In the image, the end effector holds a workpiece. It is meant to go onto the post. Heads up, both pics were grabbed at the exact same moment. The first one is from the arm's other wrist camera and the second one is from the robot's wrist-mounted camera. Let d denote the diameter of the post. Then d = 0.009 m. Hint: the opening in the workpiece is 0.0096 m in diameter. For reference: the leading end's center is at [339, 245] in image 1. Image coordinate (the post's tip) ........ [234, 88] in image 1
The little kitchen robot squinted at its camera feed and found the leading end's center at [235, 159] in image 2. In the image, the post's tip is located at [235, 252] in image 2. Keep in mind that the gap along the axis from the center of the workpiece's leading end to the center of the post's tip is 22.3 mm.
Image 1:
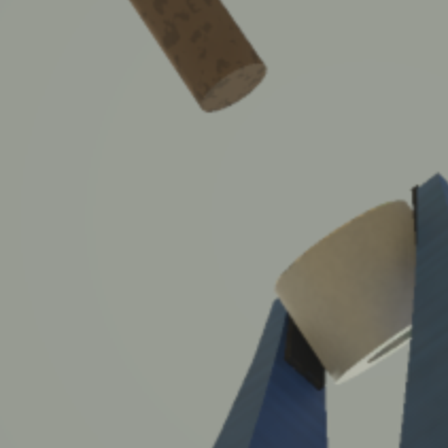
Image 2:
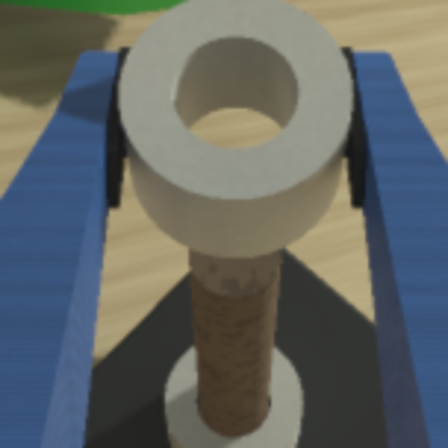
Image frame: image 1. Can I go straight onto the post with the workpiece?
Yes. It's lined up and straight, so push it straight on.

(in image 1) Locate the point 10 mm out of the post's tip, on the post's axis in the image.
[280, 157]

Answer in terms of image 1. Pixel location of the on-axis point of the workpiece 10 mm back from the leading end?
[390, 319]

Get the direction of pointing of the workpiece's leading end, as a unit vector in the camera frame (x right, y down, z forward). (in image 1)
[-0.56, -0.81, 0.19]

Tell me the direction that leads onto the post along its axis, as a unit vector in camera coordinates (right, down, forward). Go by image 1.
[-0.56, -0.81, 0.19]

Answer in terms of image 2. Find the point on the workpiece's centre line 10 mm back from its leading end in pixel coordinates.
[235, 106]

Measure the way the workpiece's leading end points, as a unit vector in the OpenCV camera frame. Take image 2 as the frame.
[0.00, 0.49, 0.87]

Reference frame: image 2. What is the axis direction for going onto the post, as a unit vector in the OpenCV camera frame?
[0.00, 0.49, 0.87]

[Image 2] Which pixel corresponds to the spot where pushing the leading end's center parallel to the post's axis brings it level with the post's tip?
[235, 254]

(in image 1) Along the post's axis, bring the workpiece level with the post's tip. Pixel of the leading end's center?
[233, 88]
